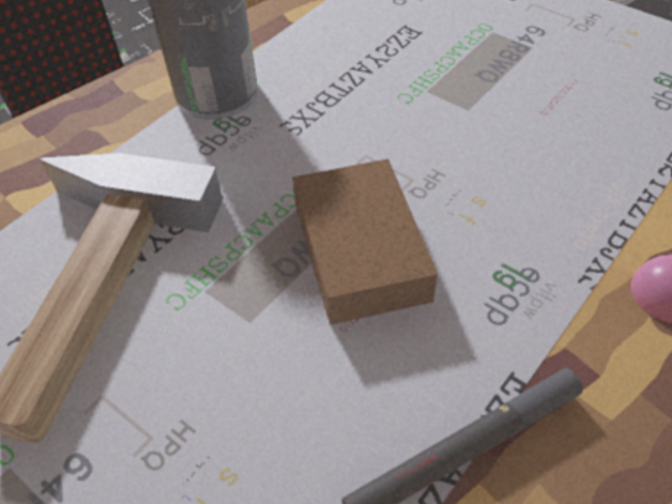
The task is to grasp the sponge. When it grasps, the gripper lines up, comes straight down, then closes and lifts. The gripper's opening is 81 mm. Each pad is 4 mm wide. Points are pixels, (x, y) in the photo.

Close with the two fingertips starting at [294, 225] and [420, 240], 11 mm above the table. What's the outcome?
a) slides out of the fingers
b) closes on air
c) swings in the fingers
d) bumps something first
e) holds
e
